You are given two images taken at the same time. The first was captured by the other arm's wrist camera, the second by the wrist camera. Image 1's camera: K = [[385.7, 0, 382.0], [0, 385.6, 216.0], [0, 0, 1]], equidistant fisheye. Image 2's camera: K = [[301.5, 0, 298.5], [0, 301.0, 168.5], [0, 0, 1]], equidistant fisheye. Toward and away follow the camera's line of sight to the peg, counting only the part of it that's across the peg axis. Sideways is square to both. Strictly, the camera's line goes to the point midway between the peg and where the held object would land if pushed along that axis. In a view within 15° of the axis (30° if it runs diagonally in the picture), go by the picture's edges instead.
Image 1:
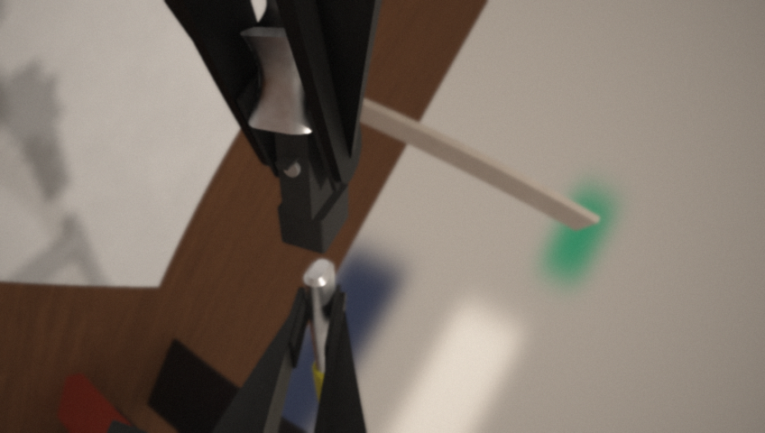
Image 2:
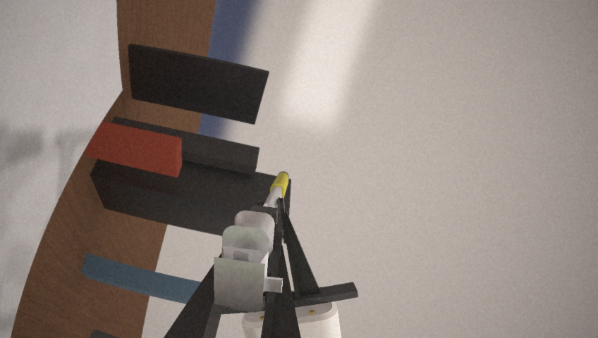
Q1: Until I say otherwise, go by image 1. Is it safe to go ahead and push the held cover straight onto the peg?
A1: Yes. It's lined up and straight, so guide it straight on.

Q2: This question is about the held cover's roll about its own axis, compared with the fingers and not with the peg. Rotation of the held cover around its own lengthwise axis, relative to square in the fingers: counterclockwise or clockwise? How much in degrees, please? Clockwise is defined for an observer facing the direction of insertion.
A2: 0°
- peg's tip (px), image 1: (318, 268)
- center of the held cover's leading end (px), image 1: (316, 228)
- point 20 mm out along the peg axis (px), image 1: (315, 225)
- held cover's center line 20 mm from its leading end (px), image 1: (313, 175)
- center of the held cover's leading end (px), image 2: (264, 222)
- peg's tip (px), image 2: (268, 214)
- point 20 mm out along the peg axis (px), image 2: (264, 223)
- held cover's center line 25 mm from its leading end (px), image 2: (258, 237)
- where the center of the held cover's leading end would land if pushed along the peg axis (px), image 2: (268, 214)
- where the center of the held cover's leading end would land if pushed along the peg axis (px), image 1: (318, 268)
